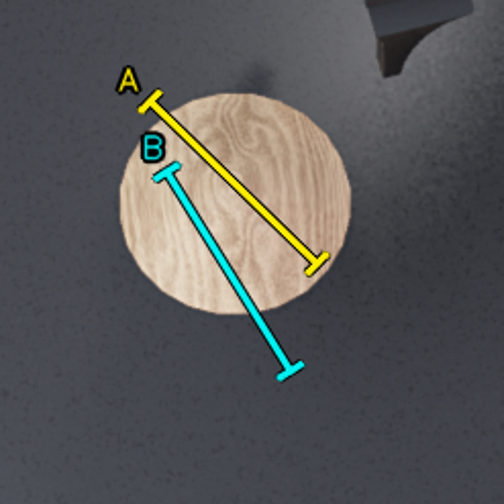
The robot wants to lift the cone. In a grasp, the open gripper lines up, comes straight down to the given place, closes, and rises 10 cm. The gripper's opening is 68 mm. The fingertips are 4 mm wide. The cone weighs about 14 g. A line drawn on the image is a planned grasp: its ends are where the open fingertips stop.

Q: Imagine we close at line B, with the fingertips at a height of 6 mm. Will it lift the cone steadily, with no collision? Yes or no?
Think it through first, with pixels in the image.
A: Open fingertips: (166, 171) and (290, 371)
Way in: a finger hits the cone at (170, 166).
Answer: No
